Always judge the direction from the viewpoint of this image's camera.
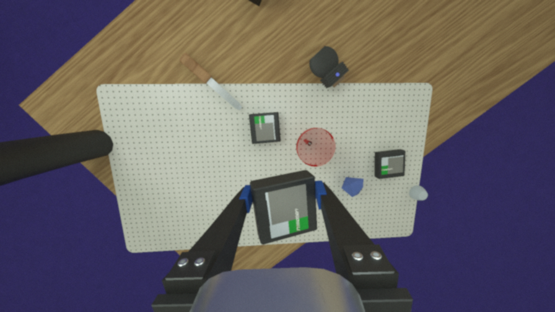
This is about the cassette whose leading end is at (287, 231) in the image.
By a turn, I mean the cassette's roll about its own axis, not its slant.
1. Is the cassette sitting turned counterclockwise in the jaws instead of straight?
yes
